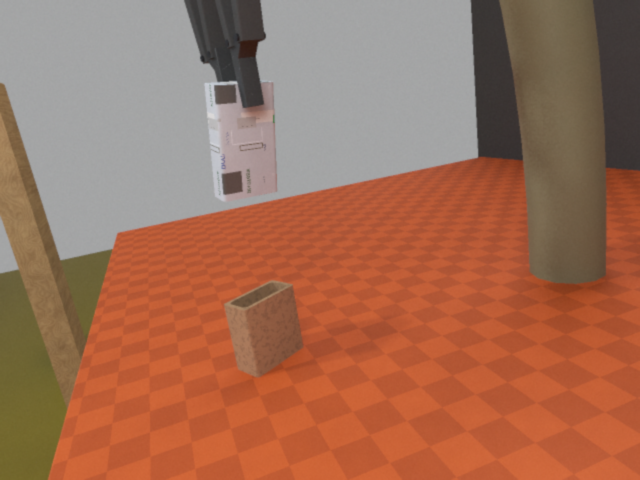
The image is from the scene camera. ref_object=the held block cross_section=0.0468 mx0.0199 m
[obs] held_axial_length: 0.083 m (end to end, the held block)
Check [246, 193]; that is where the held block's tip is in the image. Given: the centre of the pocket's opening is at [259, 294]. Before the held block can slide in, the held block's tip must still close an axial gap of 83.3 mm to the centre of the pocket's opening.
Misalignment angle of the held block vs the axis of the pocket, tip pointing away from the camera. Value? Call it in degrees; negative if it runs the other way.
8
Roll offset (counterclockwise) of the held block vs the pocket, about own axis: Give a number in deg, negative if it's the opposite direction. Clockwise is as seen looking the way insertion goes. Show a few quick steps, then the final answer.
Across its tip, its midline runs from [218, 198] to [272, 188]
Matched to the pocket, that would run from [222, 200] to [268, 186]
So it's rolled about 14° clockwise
Answer: -14
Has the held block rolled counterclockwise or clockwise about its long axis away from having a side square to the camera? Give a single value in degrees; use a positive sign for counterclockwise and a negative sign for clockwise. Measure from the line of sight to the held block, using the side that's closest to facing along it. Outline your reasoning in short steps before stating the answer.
Across its tip, its midline runs from [218, 198] to [272, 188]
Square to the camera, that would run from [216, 194] to [276, 191]
So it's rolled about 26° counterclockwise
Answer: 26
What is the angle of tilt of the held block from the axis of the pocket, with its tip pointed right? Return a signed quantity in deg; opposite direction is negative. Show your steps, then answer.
Tip at [246, 193]
50 mm back along its center line: [242, 128]
If it were straight, that would be at [234, 128]
The difference has a component of 7.8 px right
At about 1.35 px/mm, that's 7.8 / 1.35 = 5.8 mm
Its upper end leans asin(5.8 / 50) = 7° that way, so its tip points left
Answer: -7
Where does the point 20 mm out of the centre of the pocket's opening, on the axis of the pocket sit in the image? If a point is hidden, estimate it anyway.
[254, 271]
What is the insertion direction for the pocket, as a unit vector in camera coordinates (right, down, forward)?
[0.14, 0.95, 0.28]
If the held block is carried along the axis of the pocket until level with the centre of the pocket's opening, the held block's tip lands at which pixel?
[265, 291]
